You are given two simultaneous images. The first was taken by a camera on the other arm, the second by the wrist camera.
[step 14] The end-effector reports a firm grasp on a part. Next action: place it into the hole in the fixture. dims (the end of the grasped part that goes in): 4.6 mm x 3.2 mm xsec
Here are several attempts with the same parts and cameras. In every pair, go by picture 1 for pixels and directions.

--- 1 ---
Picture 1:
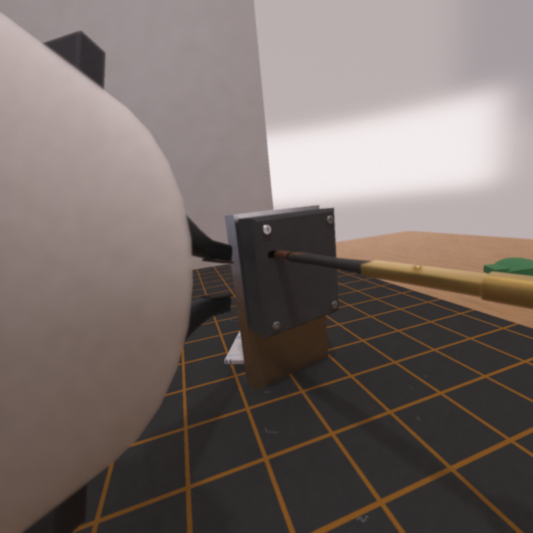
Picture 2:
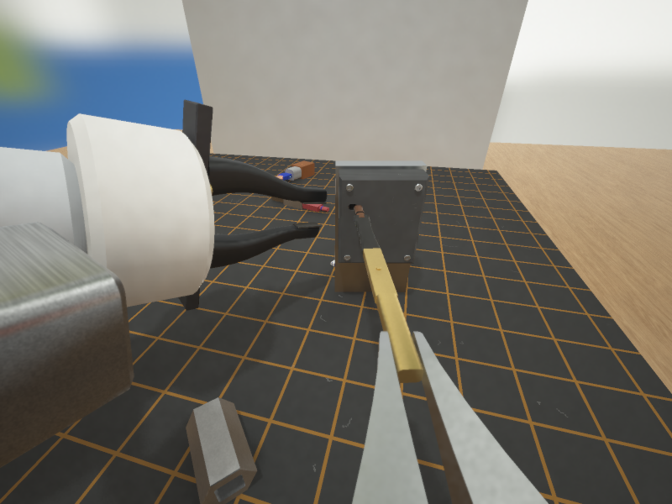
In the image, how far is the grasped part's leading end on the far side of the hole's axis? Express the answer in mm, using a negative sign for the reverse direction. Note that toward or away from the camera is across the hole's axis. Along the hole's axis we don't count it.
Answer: +3
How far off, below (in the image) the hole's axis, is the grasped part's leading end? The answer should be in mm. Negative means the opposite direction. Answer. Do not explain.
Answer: -1
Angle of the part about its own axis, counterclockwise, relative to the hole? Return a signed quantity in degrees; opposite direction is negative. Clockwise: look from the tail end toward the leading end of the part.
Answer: 0
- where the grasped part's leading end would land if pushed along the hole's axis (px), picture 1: (278, 254)
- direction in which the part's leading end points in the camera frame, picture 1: [-0.56, -0.13, 0.82]

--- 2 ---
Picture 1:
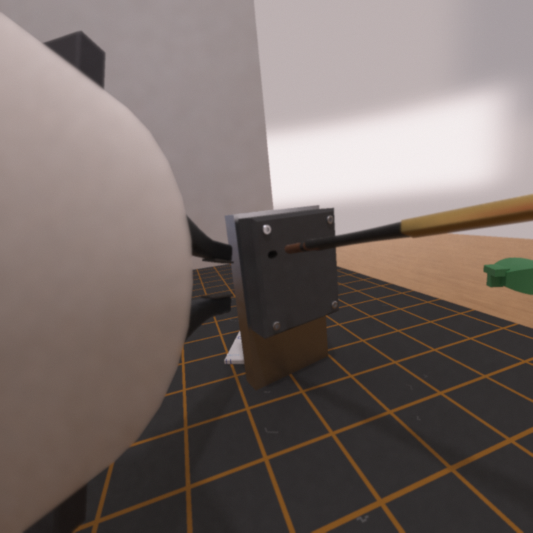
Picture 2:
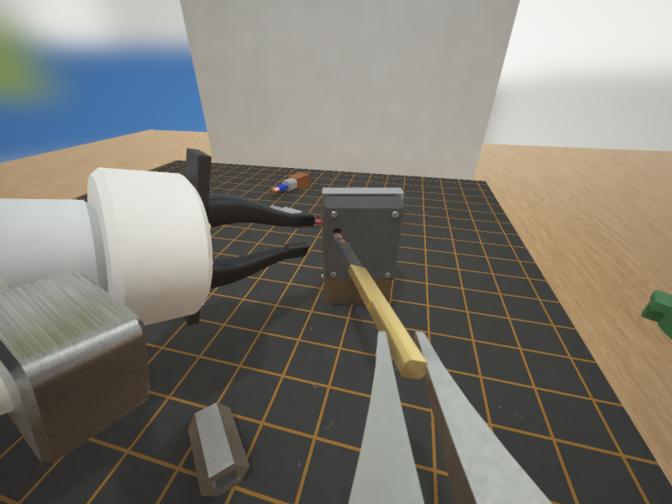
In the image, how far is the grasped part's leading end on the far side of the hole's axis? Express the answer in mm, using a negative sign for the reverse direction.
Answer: -1
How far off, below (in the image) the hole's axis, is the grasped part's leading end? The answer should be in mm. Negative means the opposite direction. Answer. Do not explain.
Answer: -3
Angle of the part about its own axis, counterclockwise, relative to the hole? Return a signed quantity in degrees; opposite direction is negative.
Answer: -20
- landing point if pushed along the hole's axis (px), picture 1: (271, 247)
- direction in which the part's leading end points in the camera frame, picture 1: [-0.63, 0.07, 0.77]

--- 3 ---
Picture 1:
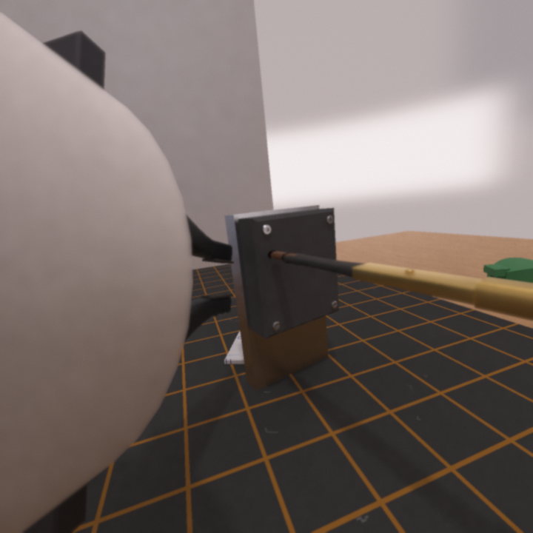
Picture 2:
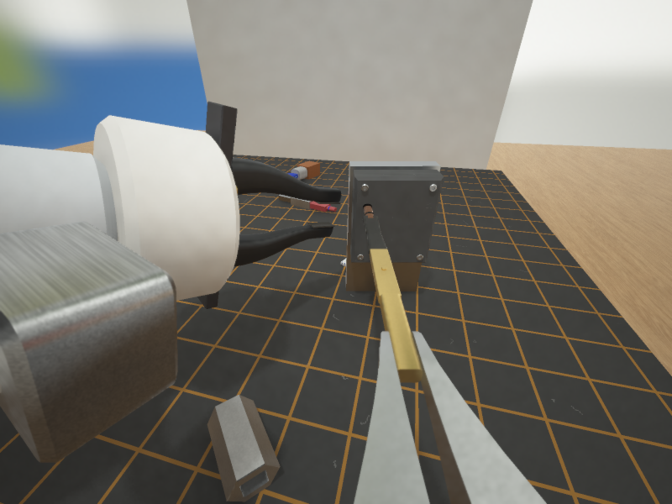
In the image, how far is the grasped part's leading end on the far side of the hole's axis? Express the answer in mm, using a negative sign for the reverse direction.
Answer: 0
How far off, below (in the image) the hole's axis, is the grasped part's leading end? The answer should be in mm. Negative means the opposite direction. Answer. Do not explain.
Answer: 0
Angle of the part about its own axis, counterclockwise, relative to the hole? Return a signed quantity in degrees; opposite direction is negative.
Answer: 0
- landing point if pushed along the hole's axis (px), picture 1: (272, 254)
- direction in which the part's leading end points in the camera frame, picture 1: [-0.52, -0.13, 0.85]

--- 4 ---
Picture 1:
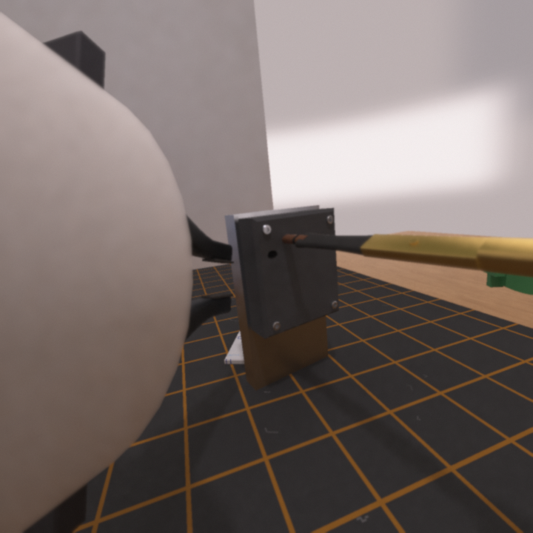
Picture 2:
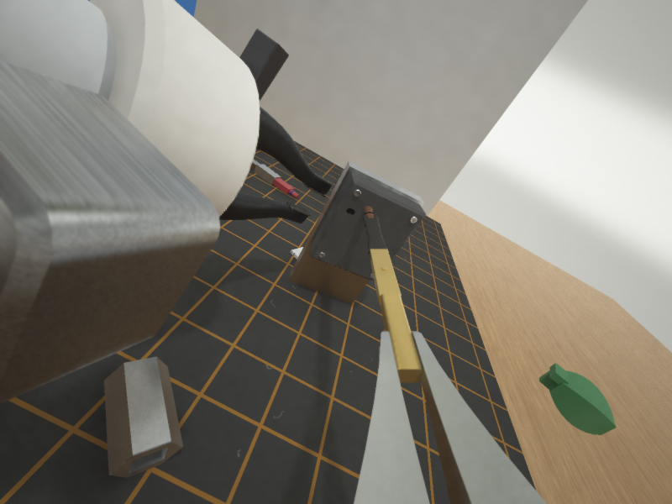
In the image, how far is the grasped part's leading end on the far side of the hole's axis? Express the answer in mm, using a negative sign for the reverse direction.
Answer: +6
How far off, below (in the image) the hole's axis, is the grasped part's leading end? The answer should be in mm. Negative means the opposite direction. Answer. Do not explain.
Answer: -8
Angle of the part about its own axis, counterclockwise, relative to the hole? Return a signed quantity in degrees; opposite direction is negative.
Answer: +26
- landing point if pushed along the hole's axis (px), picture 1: (285, 238)
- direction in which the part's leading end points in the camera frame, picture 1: [-0.49, -0.13, 0.86]
